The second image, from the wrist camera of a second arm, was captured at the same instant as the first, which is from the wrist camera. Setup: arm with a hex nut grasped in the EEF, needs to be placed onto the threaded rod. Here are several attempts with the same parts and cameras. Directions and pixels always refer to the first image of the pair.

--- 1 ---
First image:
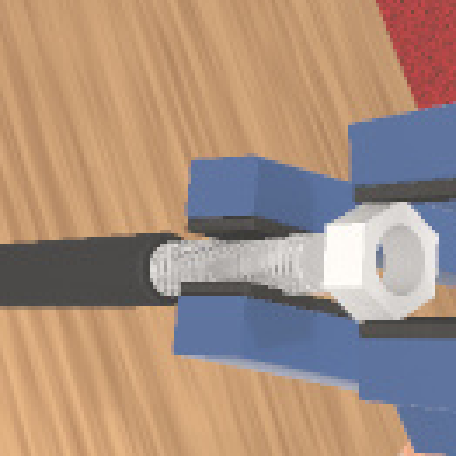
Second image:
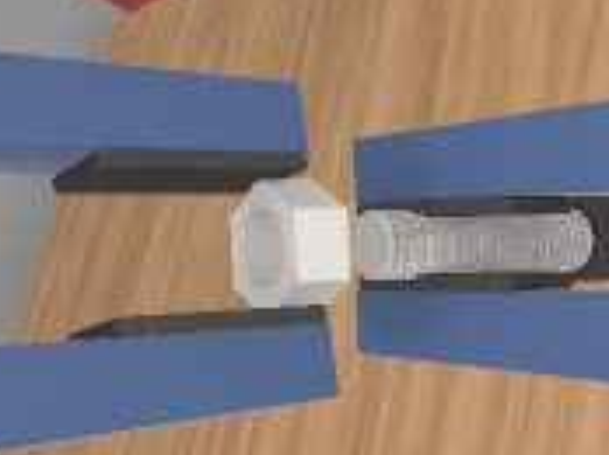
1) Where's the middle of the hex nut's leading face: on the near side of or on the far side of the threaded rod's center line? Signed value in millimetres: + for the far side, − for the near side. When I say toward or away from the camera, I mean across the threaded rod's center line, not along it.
0.0
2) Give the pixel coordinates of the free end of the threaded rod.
(320, 263)

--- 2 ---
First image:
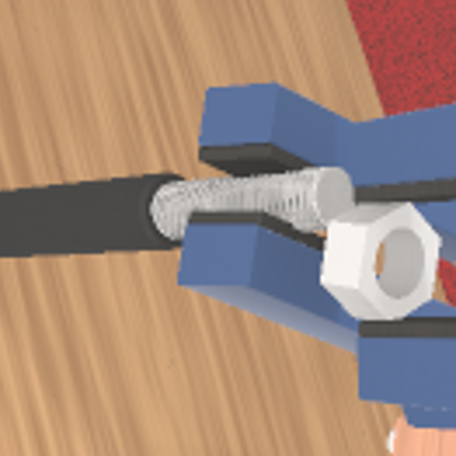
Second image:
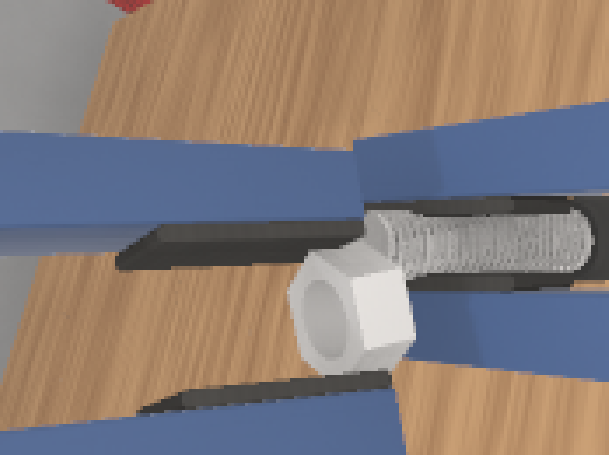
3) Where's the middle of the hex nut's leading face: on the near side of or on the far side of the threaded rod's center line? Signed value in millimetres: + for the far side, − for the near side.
1.7
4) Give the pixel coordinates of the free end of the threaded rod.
(336, 198)
